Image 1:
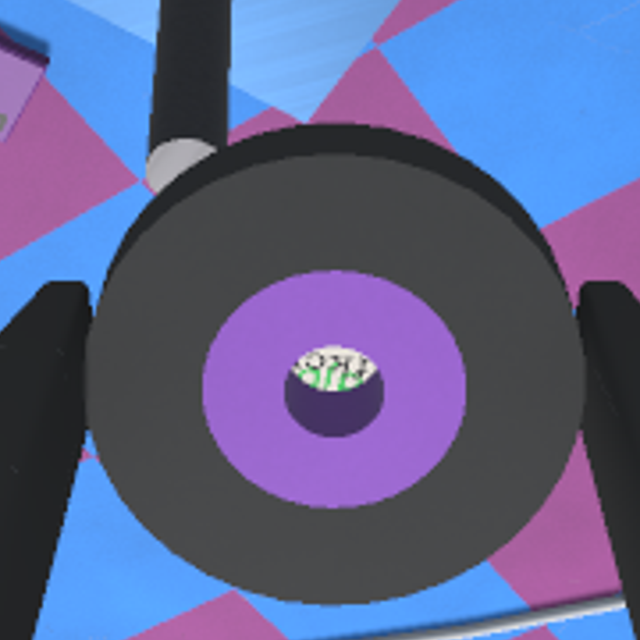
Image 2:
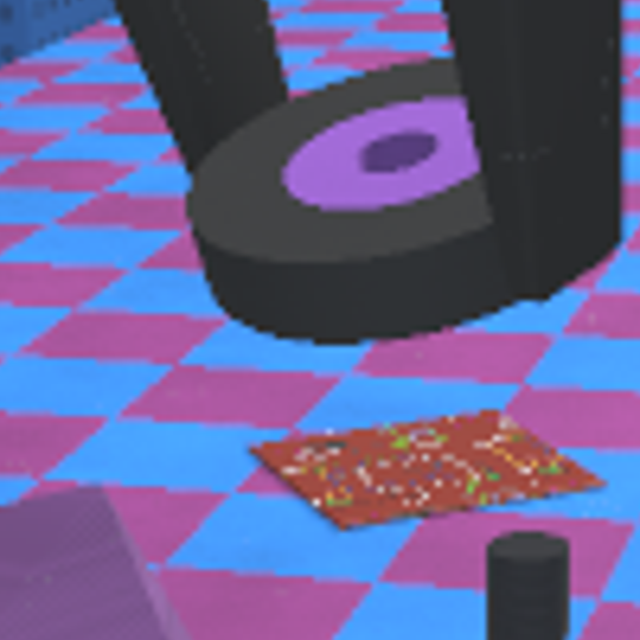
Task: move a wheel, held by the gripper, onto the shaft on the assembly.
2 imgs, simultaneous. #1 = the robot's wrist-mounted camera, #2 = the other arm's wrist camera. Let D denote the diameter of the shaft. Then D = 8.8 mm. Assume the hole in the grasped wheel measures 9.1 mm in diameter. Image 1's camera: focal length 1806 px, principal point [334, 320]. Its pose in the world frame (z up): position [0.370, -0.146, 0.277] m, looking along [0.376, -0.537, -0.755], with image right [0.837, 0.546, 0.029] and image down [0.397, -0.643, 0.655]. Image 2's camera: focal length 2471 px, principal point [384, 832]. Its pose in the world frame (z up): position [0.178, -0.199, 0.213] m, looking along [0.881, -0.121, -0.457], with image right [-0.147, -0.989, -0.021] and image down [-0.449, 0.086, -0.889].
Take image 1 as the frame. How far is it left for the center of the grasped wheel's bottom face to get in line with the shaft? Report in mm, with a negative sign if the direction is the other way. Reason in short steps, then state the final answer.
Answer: Leading end at [334, 347], shaft at [186, 172]
Gap along the axis ≈ 31.1 mm
Pushed straight on, it lands at [325, 154]
Its miss has a component of 139.2 px right
Scale that way ≈ 9.29 px/mm
Offset = 139.2 / 9.29 = 15.0 mm
Final answer: 15.0
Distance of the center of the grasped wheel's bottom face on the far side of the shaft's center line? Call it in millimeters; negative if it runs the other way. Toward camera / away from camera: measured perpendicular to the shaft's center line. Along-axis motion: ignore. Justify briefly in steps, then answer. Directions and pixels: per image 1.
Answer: Image 1: leading end at [334, 347], shaft at [186, 172]
Image 2: leading end at [415, 236], shaft at [528, 545]
Let g be the gap along the axis, d the offset away from image 1's camera, and s the offset to the right in image 1
s ≈ 15.0 mm
In image 1 it looks 15.6 mm out along the axis: 0.59 g + 0.8 d - 0.05 s = 15.6
In image 2 it looks 32.4 mm out along the axis: 0.94 g + 0.24 d + 0.26 s = 32.4
Solving: g = 30.9 mm, d = -2.4 mm
Final answer: -2.4
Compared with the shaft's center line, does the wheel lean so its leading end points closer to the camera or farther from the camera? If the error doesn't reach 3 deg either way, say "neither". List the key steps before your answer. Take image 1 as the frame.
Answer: If it were straight, the wheel would be seen about 42° from end-on
It's seen about 25° from end-on
Its rear end leans 42 - 25 = 17° closer to the camera, so its leading end points farther from the camera
Final answer: Farther
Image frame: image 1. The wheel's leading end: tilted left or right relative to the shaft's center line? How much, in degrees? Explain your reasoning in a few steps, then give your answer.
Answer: Leading end at [334, 347]
10 mm back along its center line: [334, 394]
If it were straight, that would be at [337, 421]
The difference has a component of 4.2 px left
At about 11.12 px/mm, that's 4.2 / 11.12 = 0.4 mm
Its rear end leans asin(0.4 / 10) = 2° that way, so its leading end points right
Final answer: Right, 2 deg
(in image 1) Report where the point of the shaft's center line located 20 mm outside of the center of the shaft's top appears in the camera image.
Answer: [179, 291]
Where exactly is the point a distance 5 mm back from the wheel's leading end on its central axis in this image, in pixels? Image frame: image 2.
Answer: [405, 193]
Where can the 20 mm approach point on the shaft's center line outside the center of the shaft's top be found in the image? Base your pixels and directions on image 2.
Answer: [529, 363]
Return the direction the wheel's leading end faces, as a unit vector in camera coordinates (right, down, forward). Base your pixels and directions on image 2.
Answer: [0.22, 0.75, 0.63]
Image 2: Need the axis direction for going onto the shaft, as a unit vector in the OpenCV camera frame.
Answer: [0.02, 0.89, 0.46]
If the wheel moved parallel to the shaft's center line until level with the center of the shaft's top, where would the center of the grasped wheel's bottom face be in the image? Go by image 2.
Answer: [420, 516]
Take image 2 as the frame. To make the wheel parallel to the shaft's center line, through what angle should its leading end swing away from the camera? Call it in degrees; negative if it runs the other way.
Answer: -13
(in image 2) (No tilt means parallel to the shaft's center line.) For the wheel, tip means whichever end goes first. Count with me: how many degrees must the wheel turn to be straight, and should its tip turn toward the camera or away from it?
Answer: 13 degrees, toward the camera.
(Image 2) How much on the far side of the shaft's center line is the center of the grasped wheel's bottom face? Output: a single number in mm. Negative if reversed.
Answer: 9.6
